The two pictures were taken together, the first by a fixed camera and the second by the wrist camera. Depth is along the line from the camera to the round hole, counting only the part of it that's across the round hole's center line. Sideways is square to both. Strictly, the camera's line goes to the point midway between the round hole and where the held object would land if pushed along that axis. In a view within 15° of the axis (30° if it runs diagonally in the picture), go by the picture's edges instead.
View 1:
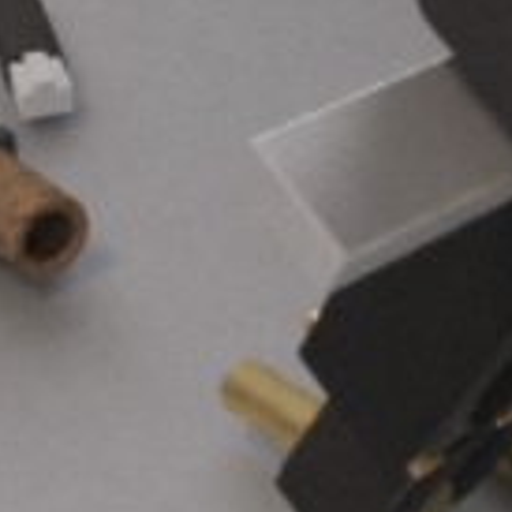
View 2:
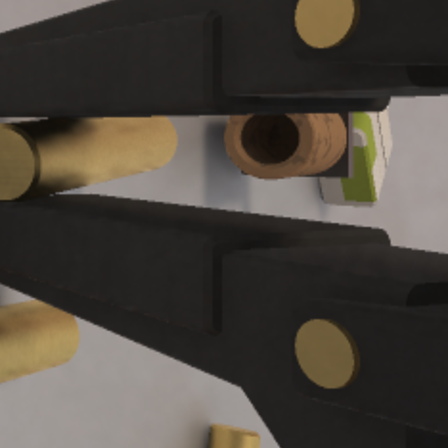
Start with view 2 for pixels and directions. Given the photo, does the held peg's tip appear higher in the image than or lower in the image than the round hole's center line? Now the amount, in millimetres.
0 mm
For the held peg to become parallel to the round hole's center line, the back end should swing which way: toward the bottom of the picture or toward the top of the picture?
up
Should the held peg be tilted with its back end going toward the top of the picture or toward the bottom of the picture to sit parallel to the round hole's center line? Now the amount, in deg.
3 deg up
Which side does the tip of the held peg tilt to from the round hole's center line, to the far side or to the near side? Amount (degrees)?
1 deg to the far side
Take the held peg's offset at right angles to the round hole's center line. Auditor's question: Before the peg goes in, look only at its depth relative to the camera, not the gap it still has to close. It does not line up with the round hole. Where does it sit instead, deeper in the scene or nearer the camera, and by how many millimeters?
Deeper in the scene, 2 mm
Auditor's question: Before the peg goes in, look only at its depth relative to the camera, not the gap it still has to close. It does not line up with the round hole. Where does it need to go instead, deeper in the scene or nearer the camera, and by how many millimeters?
Nearer the camera, 2 mm
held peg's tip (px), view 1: x=238, y=382
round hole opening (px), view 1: x=52, y=238
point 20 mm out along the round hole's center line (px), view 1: x=113, y=283
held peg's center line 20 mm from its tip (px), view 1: x=320, y=433
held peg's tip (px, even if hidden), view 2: x=146, y=139
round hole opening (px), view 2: x=267, y=137
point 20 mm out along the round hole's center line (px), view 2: x=235, y=138
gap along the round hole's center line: 57 mm
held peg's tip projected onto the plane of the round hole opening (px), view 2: x=259, y=137
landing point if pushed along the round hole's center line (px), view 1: x=52, y=245
